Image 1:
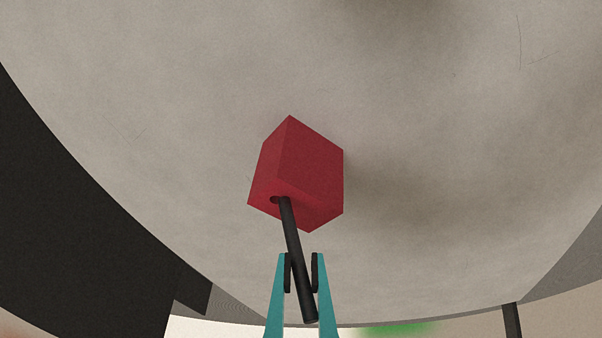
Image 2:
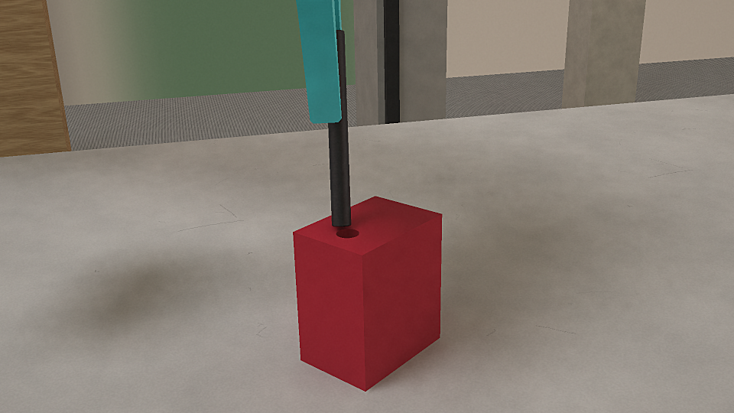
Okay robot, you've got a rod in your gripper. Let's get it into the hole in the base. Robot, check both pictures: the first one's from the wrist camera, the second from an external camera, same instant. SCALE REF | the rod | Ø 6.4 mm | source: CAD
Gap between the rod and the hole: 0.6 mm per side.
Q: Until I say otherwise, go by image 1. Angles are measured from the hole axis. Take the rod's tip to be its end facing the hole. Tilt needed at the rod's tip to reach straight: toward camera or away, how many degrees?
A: Toward, 4.5°
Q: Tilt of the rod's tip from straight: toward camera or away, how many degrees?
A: Away, 4.5°
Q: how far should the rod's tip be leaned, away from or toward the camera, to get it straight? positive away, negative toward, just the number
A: -4.5°
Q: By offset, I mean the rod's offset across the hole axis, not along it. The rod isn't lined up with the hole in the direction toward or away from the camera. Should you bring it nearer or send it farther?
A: Farther
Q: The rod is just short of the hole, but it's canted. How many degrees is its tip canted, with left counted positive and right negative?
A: +16.6°
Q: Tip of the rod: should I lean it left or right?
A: Right.
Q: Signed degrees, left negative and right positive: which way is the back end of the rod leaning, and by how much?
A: +16.6°
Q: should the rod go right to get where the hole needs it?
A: no
